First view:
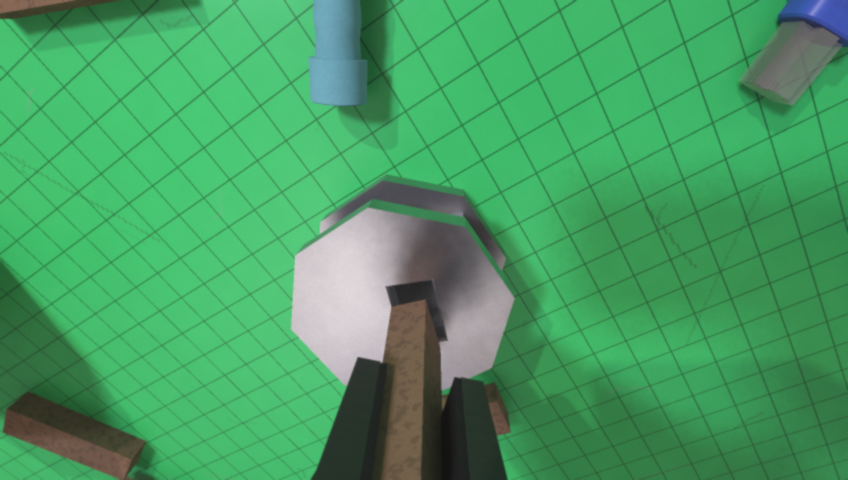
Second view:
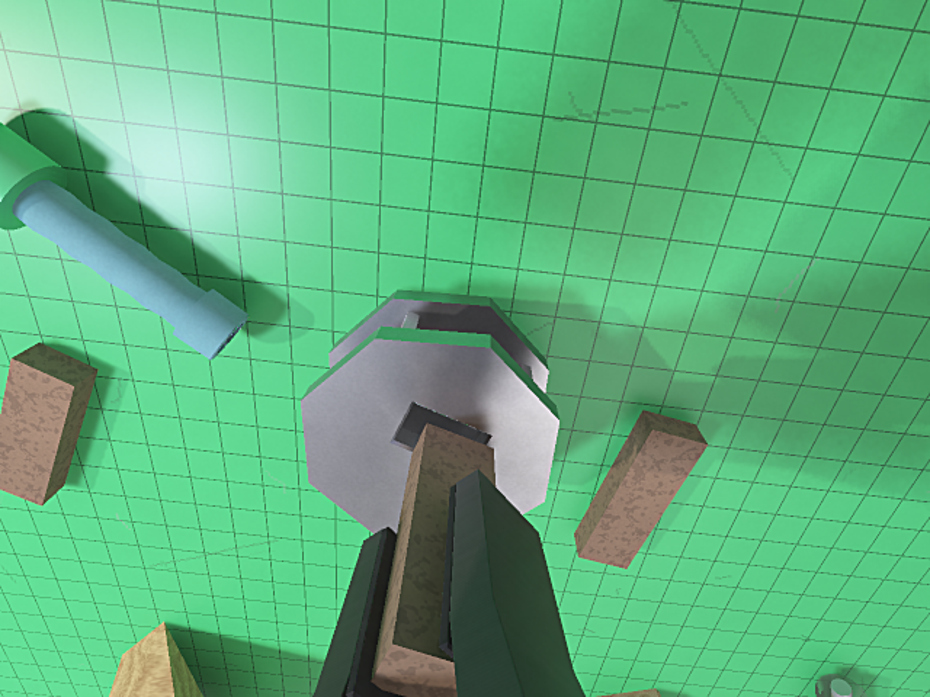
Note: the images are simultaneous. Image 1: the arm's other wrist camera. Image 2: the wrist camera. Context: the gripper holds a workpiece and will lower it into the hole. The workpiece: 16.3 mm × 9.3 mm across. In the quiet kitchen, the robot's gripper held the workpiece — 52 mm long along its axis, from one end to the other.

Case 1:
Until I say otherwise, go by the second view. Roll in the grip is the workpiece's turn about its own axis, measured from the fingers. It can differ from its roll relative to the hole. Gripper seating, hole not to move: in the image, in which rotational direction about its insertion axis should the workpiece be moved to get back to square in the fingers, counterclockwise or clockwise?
Clockwise

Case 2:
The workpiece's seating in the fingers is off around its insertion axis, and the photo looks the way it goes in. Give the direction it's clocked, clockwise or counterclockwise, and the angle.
counterclockwise, 28°

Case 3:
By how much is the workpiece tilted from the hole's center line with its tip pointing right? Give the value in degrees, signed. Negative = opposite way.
-1

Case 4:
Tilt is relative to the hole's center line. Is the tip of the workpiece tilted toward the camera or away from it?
away

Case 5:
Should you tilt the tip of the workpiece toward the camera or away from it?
toward

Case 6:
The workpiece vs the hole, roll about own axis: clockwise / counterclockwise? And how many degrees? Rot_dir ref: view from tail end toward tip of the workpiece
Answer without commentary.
counterclockwise, 3°

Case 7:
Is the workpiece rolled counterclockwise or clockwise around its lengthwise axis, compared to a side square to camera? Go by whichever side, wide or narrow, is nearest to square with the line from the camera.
clockwise

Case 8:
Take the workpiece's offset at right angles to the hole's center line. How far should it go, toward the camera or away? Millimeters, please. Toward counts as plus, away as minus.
+2.1 mm

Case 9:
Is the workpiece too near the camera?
No

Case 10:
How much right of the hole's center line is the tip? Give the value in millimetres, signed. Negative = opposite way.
+3.0

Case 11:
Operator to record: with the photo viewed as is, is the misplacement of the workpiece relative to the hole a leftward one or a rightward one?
Rightward

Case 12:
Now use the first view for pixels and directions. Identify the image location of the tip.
(416, 328)

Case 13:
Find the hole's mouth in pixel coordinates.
(417, 314)

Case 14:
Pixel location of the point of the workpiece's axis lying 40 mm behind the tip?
(409, 458)

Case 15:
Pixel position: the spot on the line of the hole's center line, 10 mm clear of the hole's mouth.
(414, 337)

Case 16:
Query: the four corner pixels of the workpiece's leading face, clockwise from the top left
(391, 306), (425, 299), (440, 348), (407, 355)

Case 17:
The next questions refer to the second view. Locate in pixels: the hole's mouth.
(440, 439)

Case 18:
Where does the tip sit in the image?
(452, 451)

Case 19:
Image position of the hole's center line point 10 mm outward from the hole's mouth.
(436, 468)

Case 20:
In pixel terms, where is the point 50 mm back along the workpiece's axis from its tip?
(437, 670)

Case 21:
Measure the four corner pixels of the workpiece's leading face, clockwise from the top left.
(426, 422), (493, 448), (476, 478), (411, 454)

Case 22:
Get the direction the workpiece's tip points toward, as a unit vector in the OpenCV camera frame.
[0.02, -0.41, 0.91]

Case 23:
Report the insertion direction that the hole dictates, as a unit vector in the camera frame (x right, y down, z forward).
[0.04, -0.46, 0.89]

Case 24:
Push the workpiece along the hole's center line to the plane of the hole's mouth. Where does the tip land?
(452, 447)

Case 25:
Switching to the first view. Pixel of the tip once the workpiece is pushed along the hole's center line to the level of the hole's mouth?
(416, 325)

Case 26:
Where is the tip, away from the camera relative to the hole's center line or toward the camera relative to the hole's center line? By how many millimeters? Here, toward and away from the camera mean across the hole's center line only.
away, 3.6 mm
